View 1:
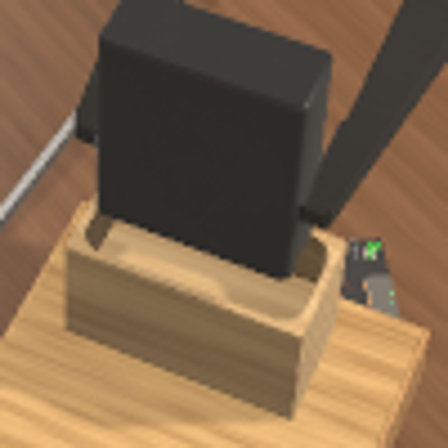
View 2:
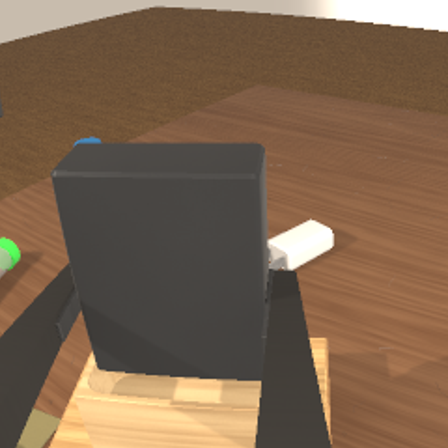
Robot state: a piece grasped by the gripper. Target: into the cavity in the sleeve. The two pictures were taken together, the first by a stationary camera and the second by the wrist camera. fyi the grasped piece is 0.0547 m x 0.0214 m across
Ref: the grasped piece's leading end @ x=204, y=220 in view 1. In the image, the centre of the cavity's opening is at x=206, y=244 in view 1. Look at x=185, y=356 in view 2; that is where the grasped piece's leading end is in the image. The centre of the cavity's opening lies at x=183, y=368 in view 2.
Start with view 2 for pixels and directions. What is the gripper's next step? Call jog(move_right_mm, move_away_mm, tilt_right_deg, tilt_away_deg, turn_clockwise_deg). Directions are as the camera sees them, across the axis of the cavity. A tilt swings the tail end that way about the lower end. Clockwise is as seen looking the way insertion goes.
jog(-1.1, 2.2, 0, 0, 0)
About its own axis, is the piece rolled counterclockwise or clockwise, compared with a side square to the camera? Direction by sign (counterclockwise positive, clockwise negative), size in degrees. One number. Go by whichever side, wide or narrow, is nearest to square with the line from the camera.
-17
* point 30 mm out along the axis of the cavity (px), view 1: x=211, y=174
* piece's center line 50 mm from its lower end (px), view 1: x=211, y=96
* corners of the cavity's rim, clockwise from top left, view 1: x=121, y=165, x=336, y=244, x=296, y=327, x=77, y=243
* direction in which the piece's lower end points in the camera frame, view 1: [0.03, 0.72, 0.70]
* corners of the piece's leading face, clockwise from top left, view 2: x=115, y=331, x=269, y=339, x=265, y=381, x=99, y=370
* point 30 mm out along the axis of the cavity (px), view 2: x=171, y=297
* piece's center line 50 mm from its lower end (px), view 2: x=165, y=221
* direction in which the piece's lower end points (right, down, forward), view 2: [0.00, 0.92, 0.39]
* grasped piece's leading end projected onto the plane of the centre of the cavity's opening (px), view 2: x=187, y=372
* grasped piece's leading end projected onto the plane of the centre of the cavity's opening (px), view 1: x=203, y=237
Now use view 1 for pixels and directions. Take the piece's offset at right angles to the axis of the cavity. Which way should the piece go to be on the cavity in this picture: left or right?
right
